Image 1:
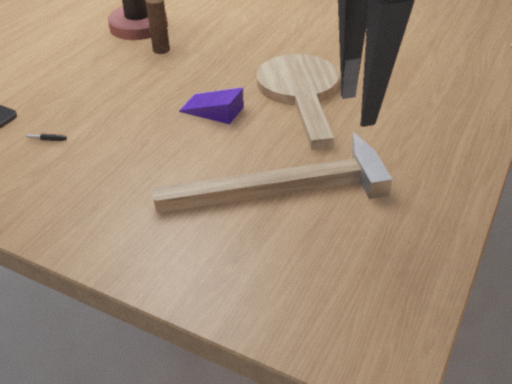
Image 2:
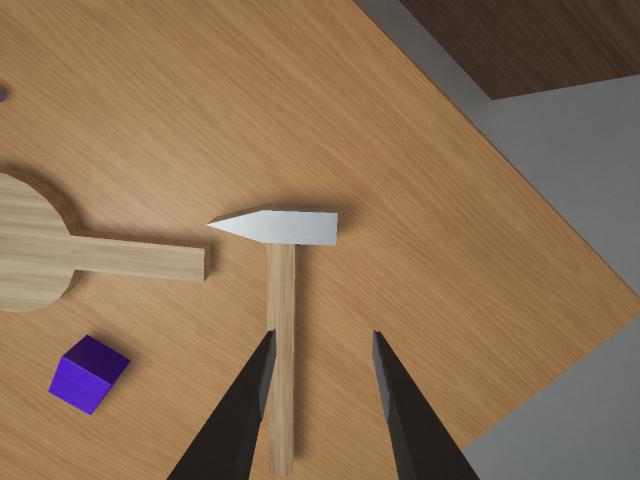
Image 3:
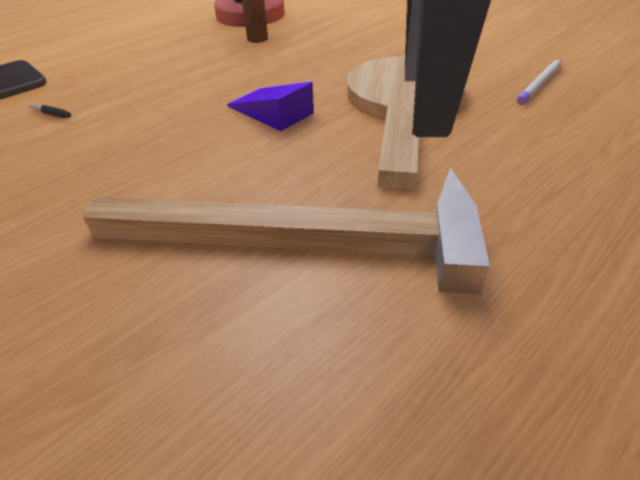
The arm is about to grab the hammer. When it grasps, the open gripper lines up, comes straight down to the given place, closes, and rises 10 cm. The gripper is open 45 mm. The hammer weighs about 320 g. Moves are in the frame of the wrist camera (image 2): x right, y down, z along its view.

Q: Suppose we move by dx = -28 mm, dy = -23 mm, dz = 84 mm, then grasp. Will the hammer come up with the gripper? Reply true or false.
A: false
